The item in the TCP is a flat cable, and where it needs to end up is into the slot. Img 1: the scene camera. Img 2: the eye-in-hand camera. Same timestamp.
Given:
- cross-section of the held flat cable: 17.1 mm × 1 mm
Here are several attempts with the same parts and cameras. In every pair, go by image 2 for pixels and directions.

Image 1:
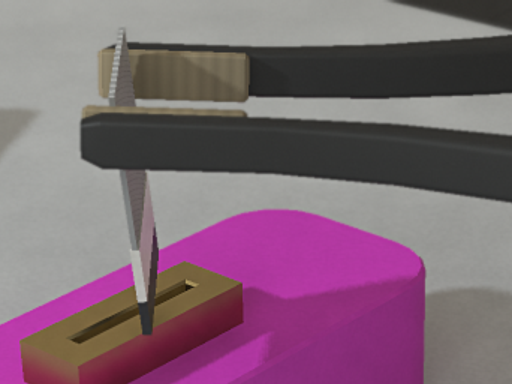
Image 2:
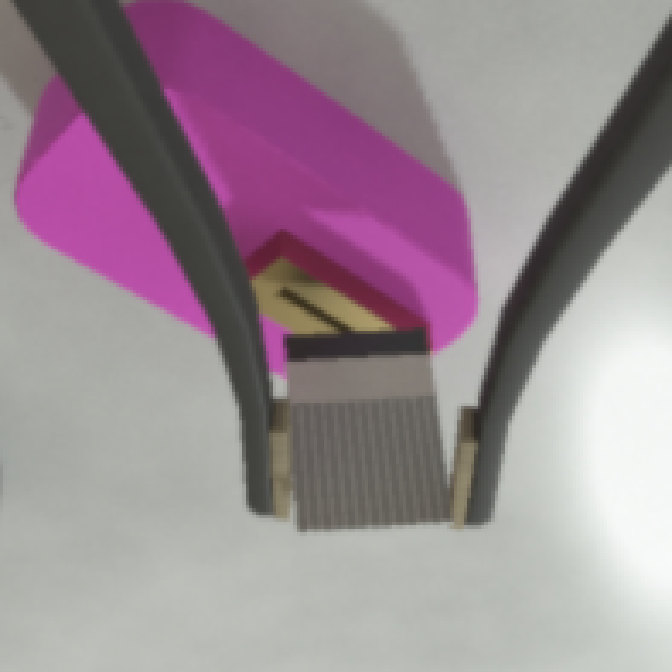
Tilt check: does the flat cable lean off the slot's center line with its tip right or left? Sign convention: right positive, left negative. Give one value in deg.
-4
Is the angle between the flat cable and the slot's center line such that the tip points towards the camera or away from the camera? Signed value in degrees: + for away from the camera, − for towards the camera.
-4
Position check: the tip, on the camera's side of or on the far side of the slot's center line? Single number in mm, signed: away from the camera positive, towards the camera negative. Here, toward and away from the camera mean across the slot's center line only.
-2.1
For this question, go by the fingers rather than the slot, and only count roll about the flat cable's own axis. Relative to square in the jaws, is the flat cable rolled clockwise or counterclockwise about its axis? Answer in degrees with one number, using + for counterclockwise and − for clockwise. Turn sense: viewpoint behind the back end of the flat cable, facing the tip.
0
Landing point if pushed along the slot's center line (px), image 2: (354, 313)
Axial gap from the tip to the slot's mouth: 3.3 mm

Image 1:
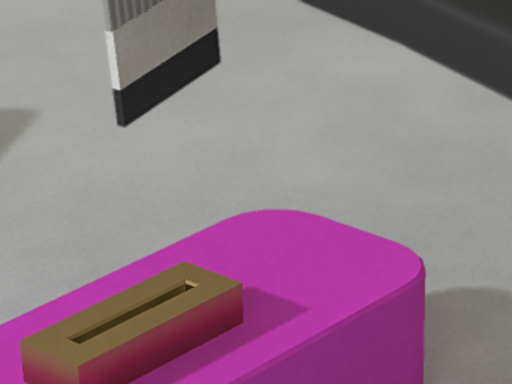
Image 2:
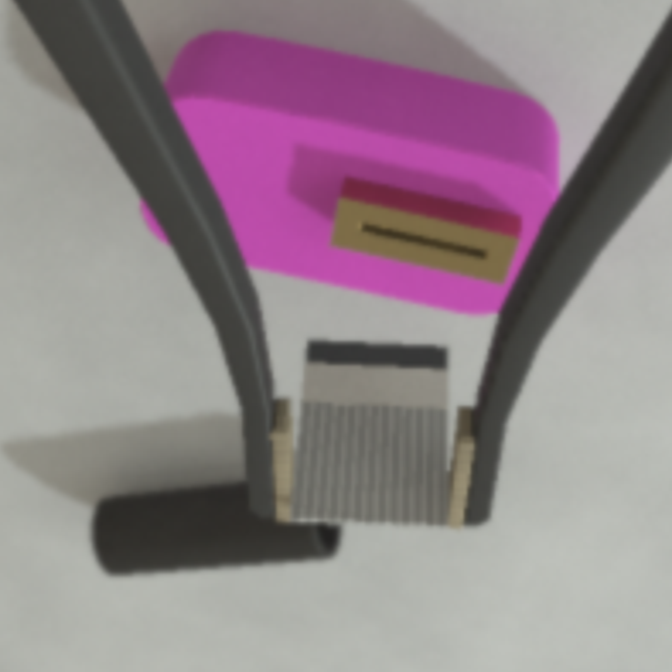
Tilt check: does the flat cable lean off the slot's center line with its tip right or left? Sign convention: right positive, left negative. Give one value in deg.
-5
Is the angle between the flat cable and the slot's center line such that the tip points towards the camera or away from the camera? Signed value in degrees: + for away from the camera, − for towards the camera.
0
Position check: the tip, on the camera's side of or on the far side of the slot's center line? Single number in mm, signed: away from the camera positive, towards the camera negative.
-3.7
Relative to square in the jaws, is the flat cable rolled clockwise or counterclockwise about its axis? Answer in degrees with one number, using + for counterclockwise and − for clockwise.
0
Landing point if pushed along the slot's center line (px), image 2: (399, 217)
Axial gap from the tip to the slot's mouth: 24.4 mm

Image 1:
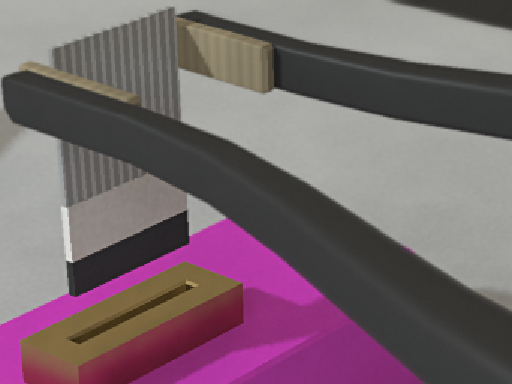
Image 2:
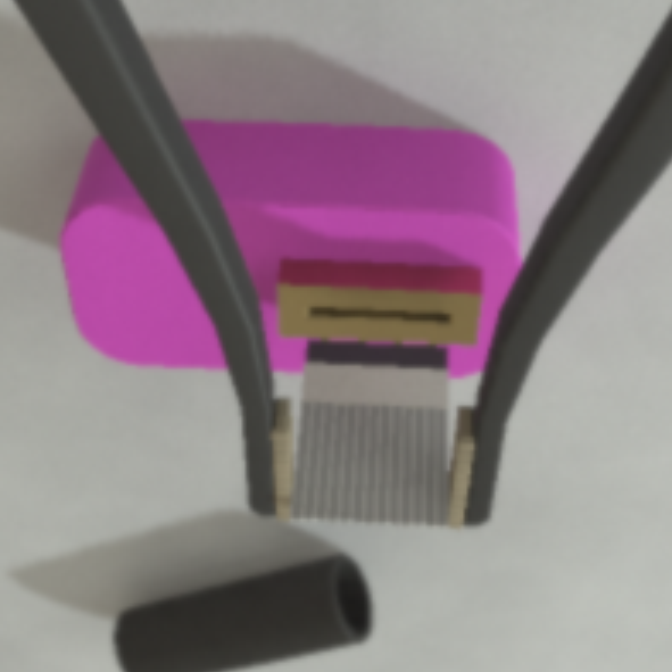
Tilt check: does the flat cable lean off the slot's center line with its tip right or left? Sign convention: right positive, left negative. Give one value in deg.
0
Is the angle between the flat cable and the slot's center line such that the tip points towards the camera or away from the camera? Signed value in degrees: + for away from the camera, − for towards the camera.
0
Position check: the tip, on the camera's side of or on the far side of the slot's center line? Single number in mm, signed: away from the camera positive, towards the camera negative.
0.0
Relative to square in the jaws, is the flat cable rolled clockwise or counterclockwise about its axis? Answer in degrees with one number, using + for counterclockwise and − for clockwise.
0
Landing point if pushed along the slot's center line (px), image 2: (378, 315)
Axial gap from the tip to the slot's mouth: 5.1 mm

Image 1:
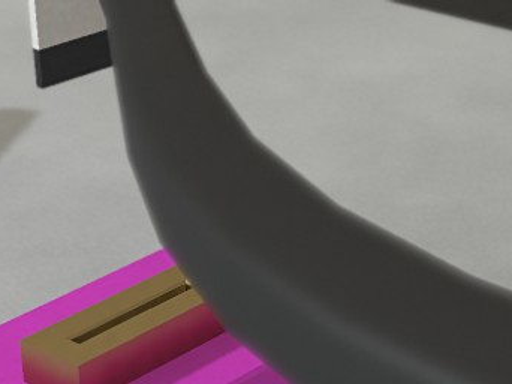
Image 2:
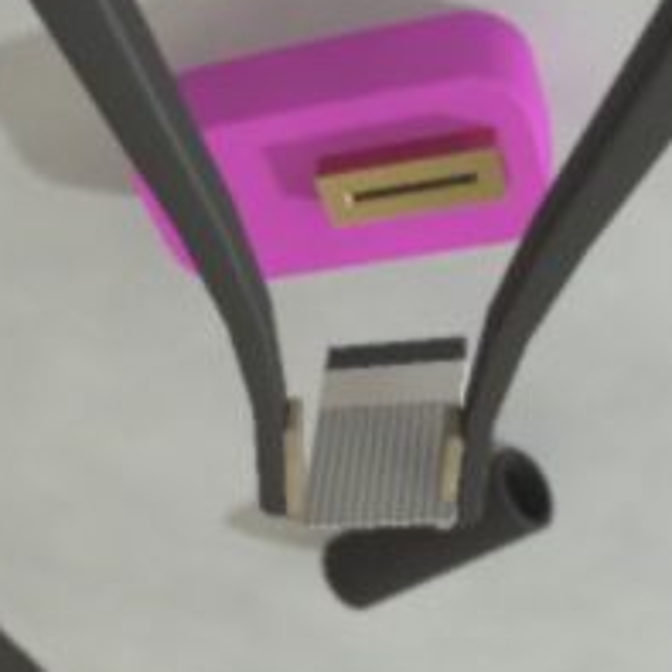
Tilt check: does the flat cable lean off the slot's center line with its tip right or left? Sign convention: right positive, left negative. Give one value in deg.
0
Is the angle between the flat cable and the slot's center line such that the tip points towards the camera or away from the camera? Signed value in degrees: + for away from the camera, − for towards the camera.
0
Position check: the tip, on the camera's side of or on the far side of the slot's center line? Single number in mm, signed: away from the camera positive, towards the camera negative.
1.8
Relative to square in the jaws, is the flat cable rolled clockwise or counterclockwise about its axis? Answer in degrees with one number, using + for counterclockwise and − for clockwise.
15
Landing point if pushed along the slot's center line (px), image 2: (413, 199)
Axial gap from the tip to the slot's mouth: 27.1 mm
